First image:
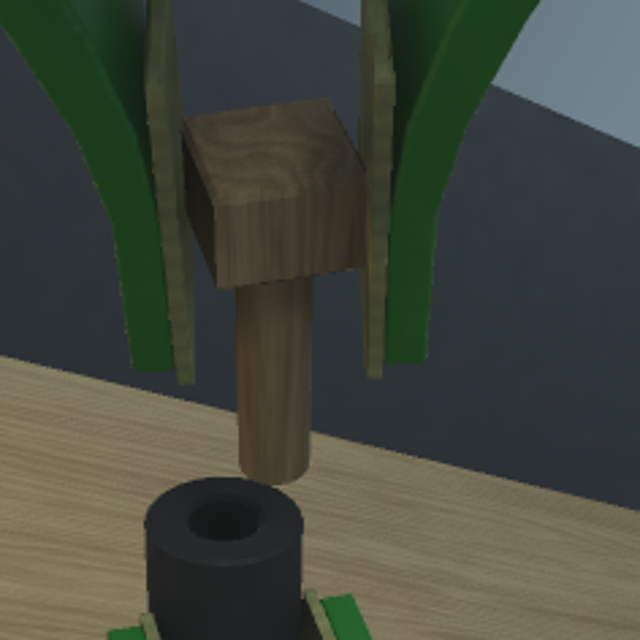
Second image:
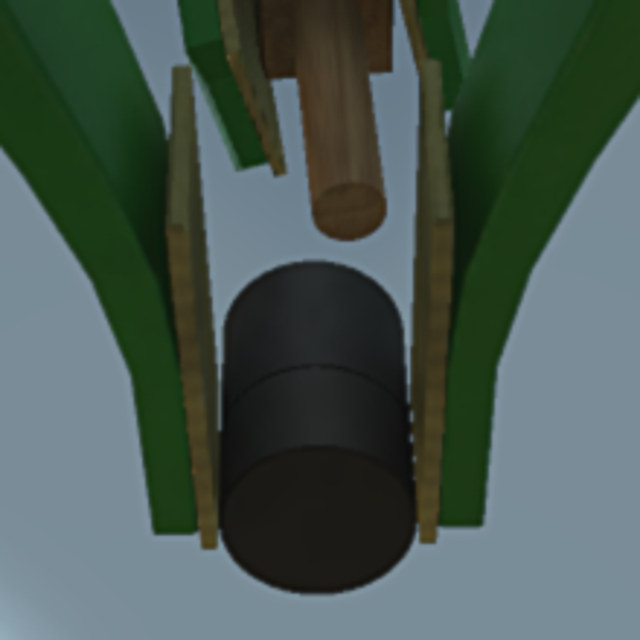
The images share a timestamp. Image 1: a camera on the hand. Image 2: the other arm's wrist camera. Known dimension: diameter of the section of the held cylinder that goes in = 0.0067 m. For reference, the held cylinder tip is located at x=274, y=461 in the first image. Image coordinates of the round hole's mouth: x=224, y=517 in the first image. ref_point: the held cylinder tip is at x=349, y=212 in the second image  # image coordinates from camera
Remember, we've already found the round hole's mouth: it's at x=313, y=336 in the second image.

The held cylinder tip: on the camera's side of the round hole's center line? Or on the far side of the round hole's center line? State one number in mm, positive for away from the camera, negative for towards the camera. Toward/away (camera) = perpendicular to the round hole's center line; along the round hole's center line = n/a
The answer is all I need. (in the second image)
-5.8

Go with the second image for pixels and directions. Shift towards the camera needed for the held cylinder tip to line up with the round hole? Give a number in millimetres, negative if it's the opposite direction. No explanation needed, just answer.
-5.8

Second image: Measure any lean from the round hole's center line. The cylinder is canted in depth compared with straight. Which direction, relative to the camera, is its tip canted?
Away from the camera

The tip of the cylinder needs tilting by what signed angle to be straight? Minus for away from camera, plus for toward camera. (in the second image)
+9.8°
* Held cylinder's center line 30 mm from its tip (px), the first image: x=274, y=180
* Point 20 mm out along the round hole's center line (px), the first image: x=222, y=334
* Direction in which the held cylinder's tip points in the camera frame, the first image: [-0.02, 0.66, 0.75]
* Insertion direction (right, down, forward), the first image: [-0.03, 0.78, 0.62]
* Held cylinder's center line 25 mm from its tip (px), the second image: x=326, y=19
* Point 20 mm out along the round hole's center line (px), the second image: x=309, y=203
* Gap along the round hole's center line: 9.5 mm
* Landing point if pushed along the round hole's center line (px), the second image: x=352, y=277
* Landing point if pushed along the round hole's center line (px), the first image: x=273, y=544

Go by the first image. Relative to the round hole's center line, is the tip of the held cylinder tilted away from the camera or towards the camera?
Away

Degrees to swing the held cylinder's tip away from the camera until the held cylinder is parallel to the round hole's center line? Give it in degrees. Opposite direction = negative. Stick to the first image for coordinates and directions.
-10.2
